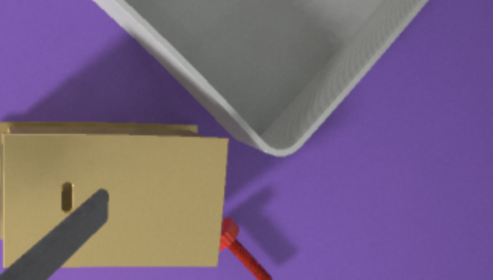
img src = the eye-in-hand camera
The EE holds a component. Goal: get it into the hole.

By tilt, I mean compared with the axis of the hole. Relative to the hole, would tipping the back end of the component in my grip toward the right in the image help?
Yes
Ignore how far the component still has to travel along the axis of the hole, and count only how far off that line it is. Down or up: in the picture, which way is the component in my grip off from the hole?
up
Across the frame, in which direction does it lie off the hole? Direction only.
right
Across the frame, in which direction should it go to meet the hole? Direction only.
left
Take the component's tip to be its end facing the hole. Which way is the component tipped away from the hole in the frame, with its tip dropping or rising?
rising
